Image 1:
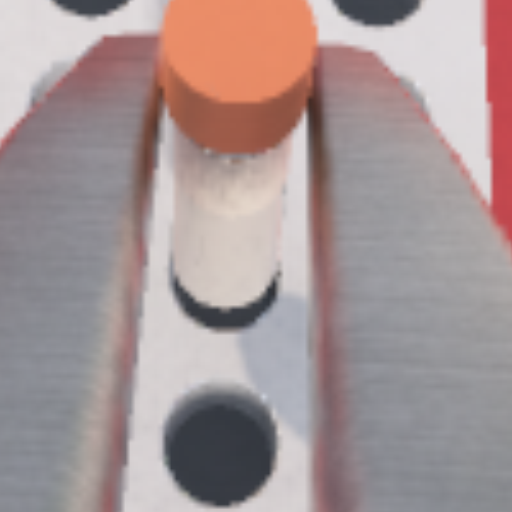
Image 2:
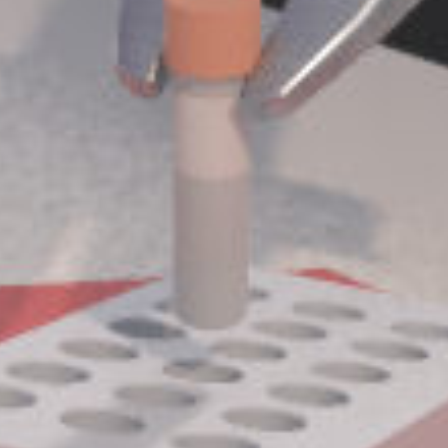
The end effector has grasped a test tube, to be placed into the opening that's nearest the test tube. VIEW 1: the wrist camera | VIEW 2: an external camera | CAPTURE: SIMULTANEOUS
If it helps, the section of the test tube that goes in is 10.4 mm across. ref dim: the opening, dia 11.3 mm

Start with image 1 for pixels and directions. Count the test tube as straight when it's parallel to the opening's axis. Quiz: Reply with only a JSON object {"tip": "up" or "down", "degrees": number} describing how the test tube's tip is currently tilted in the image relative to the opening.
{"tip": "down", "degrees": 12}

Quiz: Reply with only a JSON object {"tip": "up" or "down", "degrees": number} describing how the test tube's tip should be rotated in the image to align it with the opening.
{"tip": "up", "degrees": 12}
